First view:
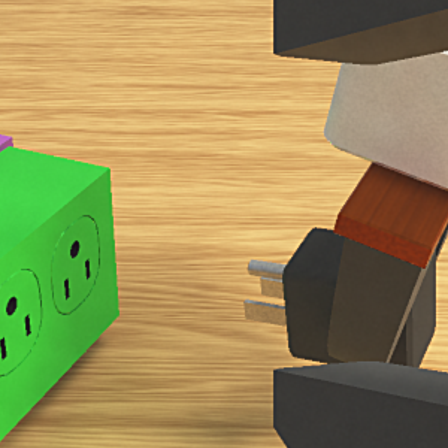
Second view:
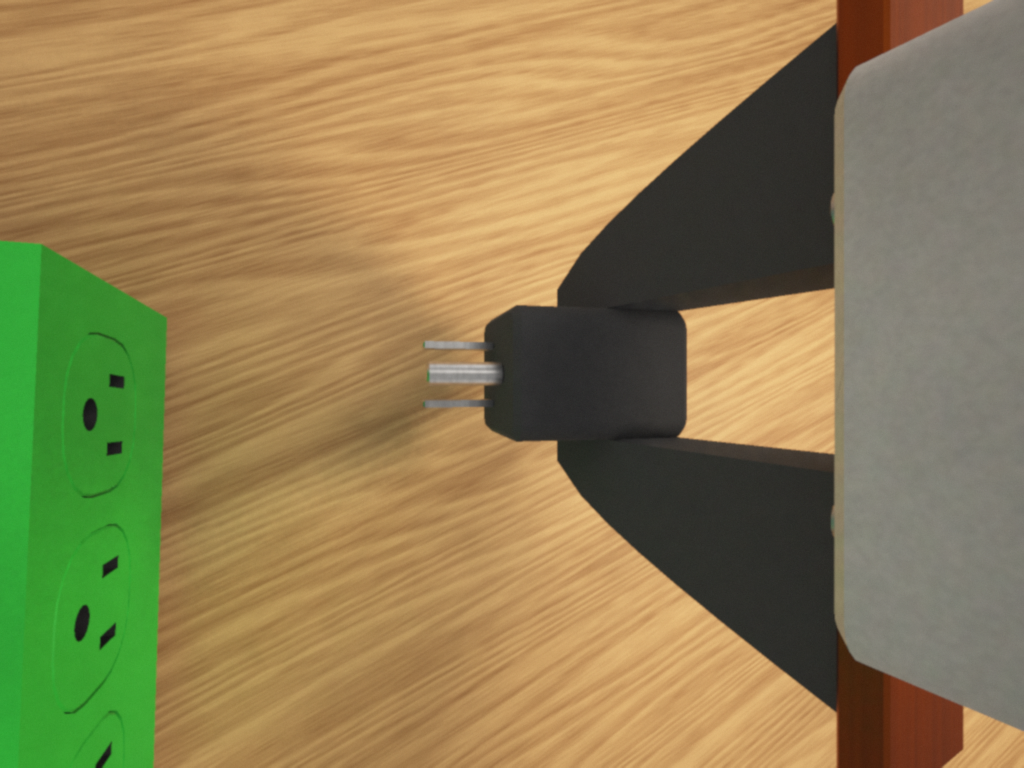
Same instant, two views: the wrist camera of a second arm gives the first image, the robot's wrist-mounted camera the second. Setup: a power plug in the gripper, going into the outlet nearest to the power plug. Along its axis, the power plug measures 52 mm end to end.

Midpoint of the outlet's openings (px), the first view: [76, 265]
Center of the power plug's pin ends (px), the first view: [251, 283]
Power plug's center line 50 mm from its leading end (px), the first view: [415, 310]
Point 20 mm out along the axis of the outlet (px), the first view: [131, 279]
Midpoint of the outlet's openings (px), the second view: [104, 414]
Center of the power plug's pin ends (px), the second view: [423, 374]
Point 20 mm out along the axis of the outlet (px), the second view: [228, 413]
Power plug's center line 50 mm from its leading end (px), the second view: [641, 375]
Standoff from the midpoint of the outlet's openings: 57.2 mm
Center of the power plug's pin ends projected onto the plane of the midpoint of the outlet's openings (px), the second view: [96, 368]
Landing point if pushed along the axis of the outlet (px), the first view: [88, 242]
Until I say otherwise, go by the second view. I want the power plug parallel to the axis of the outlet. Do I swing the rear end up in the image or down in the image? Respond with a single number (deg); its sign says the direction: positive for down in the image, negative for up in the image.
0.5
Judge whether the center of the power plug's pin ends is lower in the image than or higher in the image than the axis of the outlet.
Higher
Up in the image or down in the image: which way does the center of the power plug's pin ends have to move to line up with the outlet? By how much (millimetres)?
Down, 8.1 mm
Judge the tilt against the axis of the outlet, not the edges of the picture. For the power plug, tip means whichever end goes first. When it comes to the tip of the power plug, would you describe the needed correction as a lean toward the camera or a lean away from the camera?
Toward
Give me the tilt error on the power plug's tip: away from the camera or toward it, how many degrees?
Away from the camera, 4.9°
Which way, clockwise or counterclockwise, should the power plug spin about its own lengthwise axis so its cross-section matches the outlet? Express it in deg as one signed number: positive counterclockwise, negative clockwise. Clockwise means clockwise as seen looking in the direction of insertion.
-3.5
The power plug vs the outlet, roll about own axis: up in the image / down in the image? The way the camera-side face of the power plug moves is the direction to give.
Down
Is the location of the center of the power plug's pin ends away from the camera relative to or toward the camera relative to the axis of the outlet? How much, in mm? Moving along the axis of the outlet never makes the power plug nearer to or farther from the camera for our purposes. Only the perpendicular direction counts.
Toward, 3.8 mm
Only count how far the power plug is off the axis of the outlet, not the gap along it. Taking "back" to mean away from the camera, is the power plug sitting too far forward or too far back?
too far forward
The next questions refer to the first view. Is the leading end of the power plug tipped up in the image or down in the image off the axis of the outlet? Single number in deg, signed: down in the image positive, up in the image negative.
4.1
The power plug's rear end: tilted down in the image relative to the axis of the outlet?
No
